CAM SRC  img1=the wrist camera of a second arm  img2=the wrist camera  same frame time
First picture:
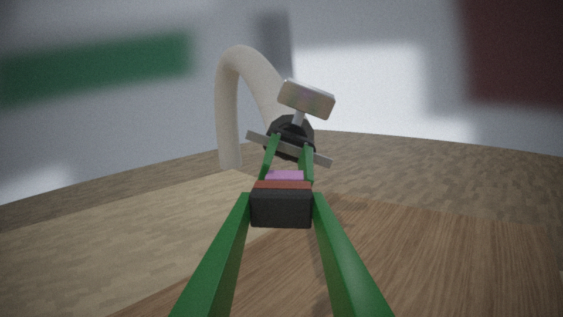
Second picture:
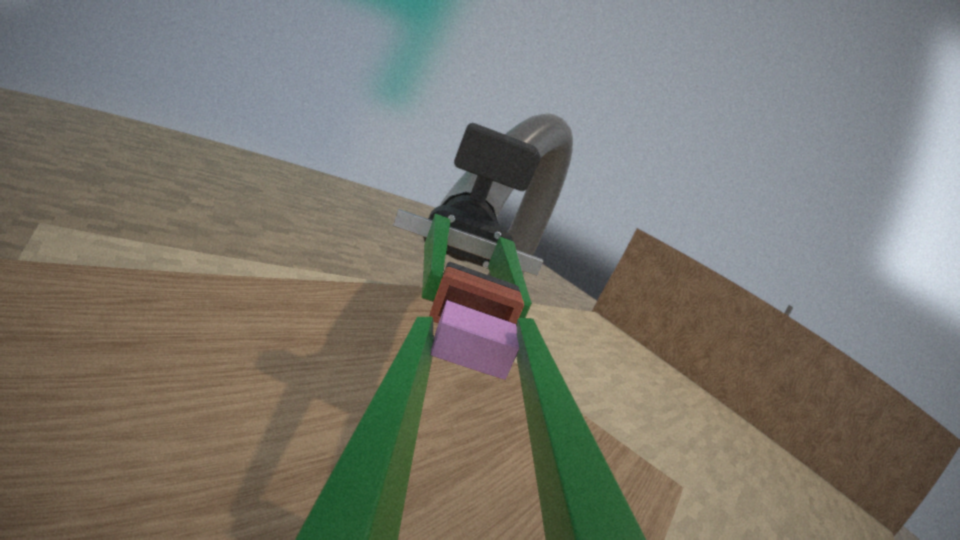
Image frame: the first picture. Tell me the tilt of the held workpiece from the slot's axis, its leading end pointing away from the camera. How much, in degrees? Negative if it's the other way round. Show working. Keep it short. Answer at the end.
Leading end at (284, 187)
20 mm back along its center line: (285, 178)
If it were straight, that would be at (285, 178)
The difference has a component of 0.0 px toward the camera
At about 1.24 px/mm, that's 0.0 / 1.24 = 0.0 mm
Its rear end leans asin(0.0 / 20) = 0° that way
=> 0

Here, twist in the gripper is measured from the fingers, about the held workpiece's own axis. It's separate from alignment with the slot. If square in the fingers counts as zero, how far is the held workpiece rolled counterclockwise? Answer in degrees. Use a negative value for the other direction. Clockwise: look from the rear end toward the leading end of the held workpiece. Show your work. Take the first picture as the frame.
Across its leading end, its midline runs from (265, 187) to (302, 187)
Square in the fingers, that would run from (266, 181) to (301, 193)
So it's rolled about 19° clockwise
=> -19

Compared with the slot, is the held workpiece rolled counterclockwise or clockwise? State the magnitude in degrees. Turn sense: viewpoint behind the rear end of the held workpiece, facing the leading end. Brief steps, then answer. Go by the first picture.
Across its leading end, its midline runs from (265, 187) to (302, 187)
Matched to the slot, that would run from (265, 187) to (302, 187)
So it's rolled about 0°
=> 0°

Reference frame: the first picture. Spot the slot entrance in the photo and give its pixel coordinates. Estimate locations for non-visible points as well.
(282, 196)

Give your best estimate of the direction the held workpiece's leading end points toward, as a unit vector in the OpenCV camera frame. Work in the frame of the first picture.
[-0.06, 0.24, -0.97]

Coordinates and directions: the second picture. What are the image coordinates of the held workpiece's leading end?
(475, 327)

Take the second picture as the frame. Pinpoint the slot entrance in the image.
(475, 311)

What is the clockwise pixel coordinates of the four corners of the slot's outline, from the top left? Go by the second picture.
(449, 285), (514, 307), (501, 337), (437, 315)

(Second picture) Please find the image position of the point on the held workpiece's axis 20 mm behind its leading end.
(474, 351)

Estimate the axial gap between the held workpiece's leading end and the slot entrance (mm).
15.8 mm

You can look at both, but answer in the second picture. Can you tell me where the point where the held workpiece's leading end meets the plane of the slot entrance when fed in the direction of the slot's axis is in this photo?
(475, 312)

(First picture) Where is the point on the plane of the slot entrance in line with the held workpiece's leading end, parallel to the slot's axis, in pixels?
(282, 196)
